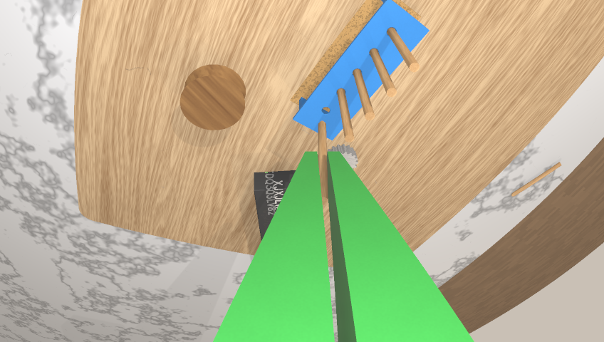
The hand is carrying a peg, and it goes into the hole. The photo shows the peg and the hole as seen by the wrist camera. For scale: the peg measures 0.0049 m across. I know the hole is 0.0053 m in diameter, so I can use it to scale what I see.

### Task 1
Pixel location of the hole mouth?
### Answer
[325, 110]
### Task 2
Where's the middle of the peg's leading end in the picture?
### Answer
[322, 122]
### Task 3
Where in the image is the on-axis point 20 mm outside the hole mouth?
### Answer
[327, 129]
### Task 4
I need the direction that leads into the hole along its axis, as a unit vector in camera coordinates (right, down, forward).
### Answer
[0.00, -0.68, 0.74]
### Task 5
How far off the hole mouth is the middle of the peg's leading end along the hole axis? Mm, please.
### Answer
9.0 mm
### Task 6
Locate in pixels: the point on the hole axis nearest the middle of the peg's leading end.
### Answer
[326, 118]
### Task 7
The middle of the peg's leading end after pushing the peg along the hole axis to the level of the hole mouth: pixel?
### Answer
[321, 114]
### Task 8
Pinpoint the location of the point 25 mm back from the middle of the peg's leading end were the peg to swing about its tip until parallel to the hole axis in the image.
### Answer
[324, 147]
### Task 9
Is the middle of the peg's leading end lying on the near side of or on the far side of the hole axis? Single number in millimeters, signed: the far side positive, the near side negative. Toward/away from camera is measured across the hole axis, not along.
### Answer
2.4
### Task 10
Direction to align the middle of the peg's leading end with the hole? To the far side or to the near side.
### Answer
near side
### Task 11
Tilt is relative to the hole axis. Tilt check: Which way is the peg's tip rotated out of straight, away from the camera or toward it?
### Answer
The tip is rotated 5.7° away from the camera.
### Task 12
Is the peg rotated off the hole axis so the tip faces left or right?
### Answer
right
